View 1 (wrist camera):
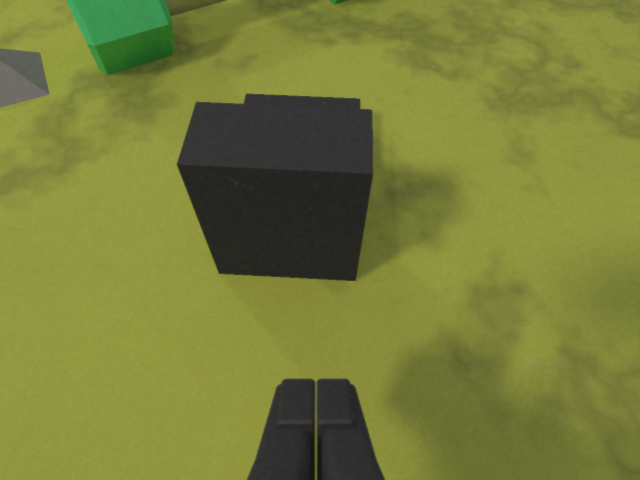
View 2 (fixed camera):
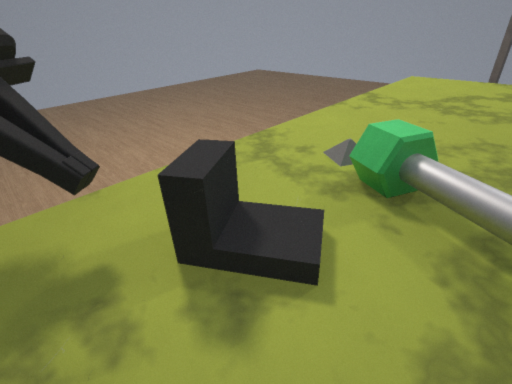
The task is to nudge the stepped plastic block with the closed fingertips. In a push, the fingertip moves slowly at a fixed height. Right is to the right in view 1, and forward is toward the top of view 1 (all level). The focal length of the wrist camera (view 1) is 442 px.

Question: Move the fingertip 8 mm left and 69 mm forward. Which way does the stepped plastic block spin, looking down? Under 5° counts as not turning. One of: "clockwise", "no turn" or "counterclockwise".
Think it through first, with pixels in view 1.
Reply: The push goes from [315, 416] to [291, 182].
In view 1, it goes mostly up.
The center of mass is at [291, 182]. Projected to the push's height, it's at [287, 133].
The push's line passes through the center of mass.
Pushing up, through the center of mass, slides it with almost no turn.
Answer: no turn

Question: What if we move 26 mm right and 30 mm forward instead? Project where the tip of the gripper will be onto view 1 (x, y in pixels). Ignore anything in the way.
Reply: [414, 295]

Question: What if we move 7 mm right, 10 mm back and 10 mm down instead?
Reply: [346, 472]
